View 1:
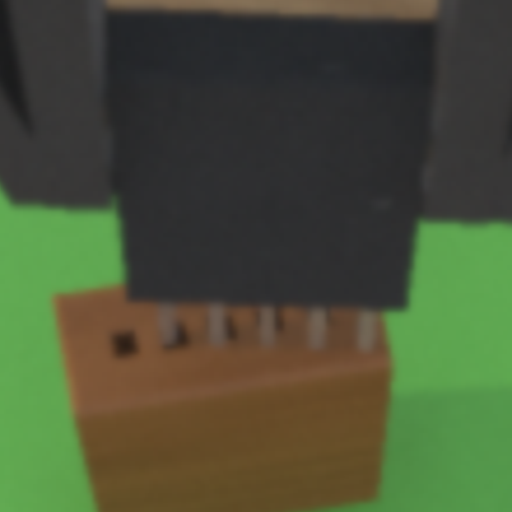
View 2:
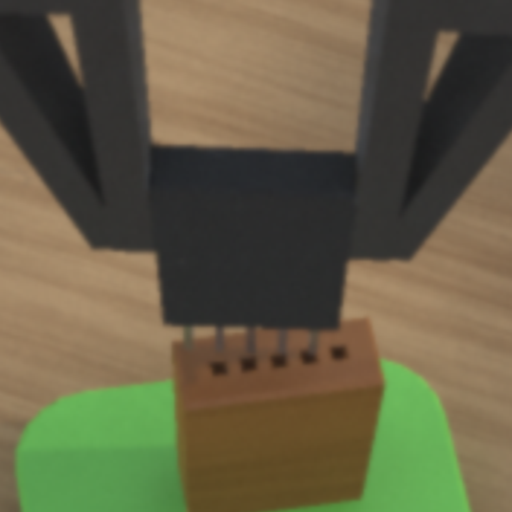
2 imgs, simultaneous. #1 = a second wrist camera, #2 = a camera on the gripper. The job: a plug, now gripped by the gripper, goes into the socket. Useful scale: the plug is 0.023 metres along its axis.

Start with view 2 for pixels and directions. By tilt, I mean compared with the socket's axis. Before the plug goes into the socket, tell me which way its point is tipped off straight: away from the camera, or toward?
Away
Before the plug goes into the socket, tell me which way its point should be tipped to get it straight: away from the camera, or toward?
Toward
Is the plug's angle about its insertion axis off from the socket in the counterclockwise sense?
No.
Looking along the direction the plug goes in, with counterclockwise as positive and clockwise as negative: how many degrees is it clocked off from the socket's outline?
-10.9°
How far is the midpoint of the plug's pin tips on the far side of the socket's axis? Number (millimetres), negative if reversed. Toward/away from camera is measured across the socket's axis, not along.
+0.7
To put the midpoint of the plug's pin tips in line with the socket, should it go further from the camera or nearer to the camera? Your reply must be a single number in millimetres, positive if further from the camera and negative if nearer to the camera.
-0.7
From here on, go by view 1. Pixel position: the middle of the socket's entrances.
x=222, y=327
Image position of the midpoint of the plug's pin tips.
x=267, y=340
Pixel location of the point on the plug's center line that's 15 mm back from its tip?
x=269, y=162
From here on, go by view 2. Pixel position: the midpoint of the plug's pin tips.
x=251, y=348
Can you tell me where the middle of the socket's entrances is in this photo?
x=278, y=359
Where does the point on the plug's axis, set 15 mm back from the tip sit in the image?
x=252, y=239
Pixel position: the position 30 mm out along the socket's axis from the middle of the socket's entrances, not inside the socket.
x=300, y=67
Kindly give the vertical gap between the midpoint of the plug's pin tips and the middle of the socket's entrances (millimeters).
0.3
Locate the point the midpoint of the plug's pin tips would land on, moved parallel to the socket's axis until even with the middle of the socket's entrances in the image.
x=250, y=350
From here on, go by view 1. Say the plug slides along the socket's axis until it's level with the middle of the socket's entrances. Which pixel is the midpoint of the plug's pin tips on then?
x=267, y=342
